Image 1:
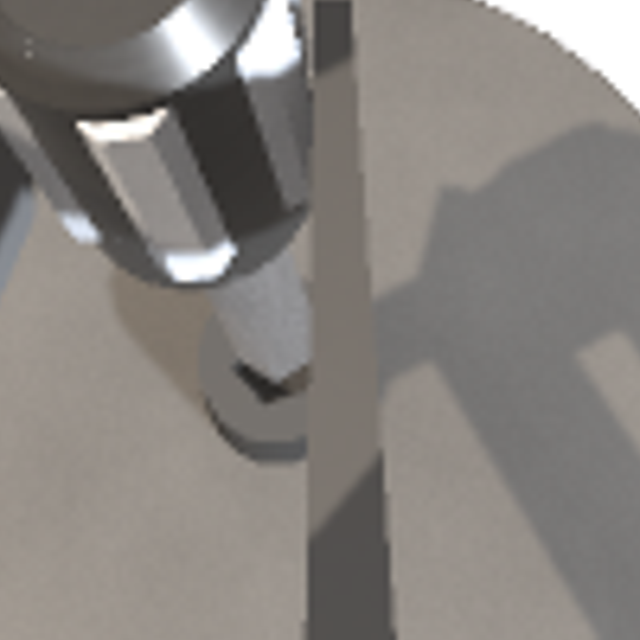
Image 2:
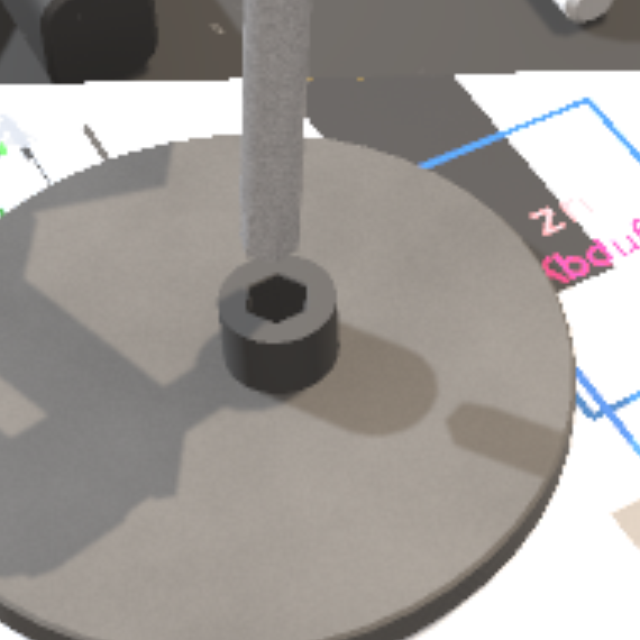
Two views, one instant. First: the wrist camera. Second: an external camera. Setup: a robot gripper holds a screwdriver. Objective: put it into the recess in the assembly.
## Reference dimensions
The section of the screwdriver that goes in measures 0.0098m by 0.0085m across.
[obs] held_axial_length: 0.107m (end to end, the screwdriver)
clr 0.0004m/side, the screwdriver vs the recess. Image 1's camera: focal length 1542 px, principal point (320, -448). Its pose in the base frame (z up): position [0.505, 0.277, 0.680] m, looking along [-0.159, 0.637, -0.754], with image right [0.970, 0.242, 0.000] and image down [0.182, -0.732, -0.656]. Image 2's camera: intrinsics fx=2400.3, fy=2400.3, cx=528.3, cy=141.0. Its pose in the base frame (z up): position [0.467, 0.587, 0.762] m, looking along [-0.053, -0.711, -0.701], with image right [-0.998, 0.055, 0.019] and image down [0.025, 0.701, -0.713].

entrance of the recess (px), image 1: (275, 355)
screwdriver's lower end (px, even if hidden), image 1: (276, 338)
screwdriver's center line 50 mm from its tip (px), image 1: (219, 204)
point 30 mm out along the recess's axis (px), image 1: (269, 283)
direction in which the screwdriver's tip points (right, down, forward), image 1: [0.09, 0.64, 0.76]
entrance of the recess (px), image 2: (277, 297)
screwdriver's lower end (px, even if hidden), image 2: (269, 245)
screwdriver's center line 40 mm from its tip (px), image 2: (275, 53)
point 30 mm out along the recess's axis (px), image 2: (266, 168)
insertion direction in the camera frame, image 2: [-0.02, 0.71, 0.70]
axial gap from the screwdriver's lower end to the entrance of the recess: 12 mm
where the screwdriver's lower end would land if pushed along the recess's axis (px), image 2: (273, 294)
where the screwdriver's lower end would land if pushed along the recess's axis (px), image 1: (278, 364)
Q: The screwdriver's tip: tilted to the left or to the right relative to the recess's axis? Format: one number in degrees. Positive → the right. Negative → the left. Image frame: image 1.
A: 5
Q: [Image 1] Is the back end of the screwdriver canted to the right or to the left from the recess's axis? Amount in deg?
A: left, 5°
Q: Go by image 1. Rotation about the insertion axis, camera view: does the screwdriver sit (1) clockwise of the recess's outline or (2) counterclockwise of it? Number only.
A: 2
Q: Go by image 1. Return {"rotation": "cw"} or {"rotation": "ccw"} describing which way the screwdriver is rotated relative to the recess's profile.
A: {"rotation": "ccw"}
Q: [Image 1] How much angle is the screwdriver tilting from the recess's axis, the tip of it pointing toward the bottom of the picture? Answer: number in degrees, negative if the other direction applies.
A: -1
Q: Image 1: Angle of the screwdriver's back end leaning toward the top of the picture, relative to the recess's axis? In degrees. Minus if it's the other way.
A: -1
